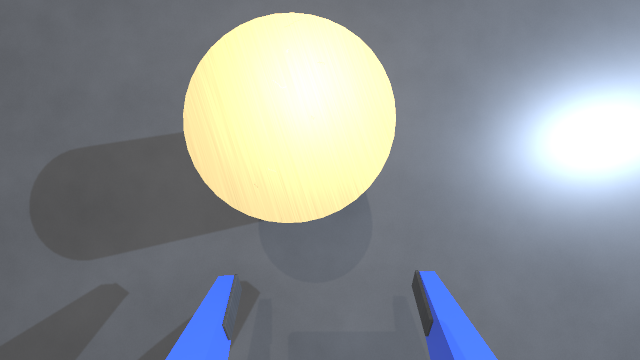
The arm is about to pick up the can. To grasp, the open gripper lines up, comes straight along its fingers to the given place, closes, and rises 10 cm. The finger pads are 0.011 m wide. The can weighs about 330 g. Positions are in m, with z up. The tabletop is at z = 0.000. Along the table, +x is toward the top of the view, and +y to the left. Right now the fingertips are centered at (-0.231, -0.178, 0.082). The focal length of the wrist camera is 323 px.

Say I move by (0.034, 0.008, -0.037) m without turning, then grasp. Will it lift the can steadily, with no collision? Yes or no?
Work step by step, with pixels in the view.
Open fingertips: (244, 201) and (378, 197)
Their height above the table: 0.045 m
Way in: clear.
The fingers overlap it by 0.016 m from their tips.
They meet a corner or a slope.
That's too steep for friction to hold.
Answer: No

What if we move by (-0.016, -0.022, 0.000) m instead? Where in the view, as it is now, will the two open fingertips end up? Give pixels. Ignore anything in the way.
(292, 320) and (467, 317)

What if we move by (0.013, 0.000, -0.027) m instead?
(253, 242) and (397, 238)

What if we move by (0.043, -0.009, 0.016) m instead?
(255, 177) and (447, 172)

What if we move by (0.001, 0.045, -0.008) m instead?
(146, 274) and (308, 270)

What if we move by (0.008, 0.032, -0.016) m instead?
(182, 256) and (335, 252)

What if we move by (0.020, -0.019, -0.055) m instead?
(296, 224) and (418, 221)

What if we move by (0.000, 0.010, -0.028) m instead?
(235, 267) and (378, 264)
